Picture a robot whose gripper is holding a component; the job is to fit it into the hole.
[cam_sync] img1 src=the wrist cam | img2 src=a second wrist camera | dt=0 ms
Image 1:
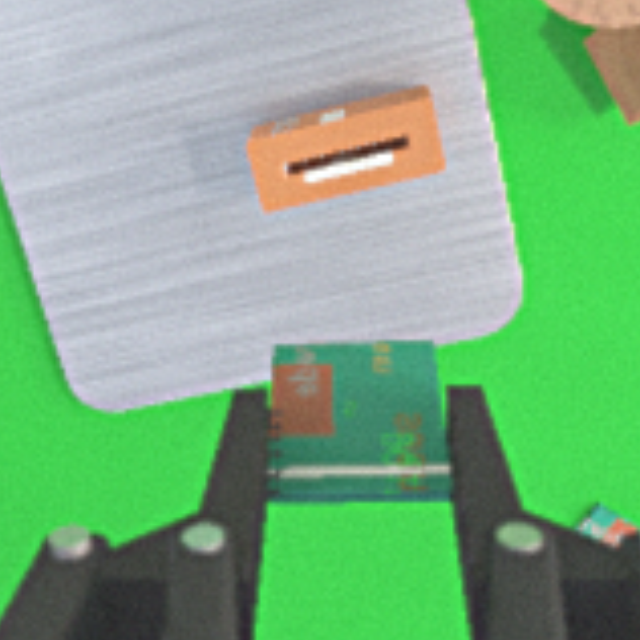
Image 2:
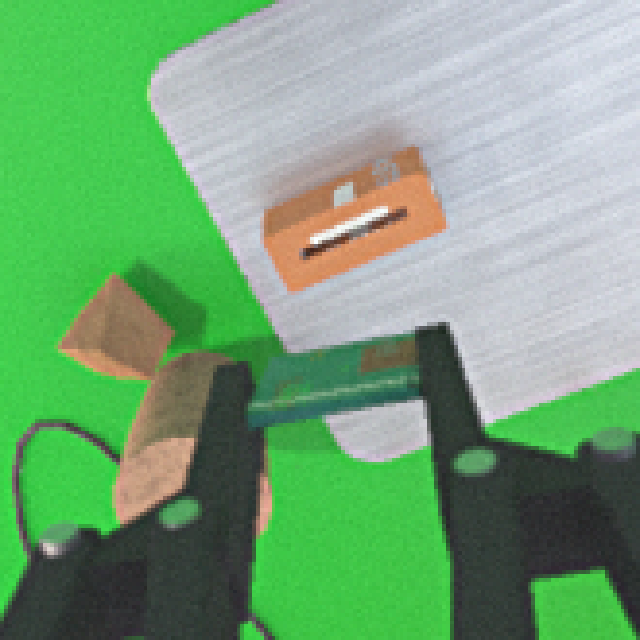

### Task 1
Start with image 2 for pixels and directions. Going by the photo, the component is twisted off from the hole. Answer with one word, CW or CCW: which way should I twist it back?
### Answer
CCW

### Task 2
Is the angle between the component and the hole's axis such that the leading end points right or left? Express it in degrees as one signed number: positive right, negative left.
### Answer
4

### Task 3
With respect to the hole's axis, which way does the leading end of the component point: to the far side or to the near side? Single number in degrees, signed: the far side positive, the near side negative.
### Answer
17

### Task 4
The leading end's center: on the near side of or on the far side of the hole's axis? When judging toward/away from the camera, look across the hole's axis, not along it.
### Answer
Near side

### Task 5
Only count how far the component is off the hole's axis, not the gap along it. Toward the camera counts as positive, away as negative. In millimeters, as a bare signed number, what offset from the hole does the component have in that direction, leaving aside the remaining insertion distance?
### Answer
13
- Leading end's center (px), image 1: (352, 346)
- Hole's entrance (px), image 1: (345, 156)
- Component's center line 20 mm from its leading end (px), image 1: (356, 436)
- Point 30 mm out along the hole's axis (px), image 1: (342, 196)
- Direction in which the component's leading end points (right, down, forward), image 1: [0.06, -0.63, 0.77]
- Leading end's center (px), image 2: (345, 349)
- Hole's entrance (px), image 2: (354, 234)
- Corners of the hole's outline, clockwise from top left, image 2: (299, 252), (405, 206), (410, 216), (303, 261)
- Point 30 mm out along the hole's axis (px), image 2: (362, 304)
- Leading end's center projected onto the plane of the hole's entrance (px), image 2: (331, 179)
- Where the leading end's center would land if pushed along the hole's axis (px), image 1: (356, 223)
